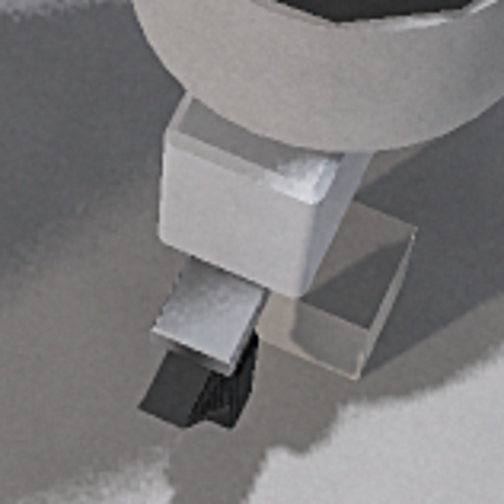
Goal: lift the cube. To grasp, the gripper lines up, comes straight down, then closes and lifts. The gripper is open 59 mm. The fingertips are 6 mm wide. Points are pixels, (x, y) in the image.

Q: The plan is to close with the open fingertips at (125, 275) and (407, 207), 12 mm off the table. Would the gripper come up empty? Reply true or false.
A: true
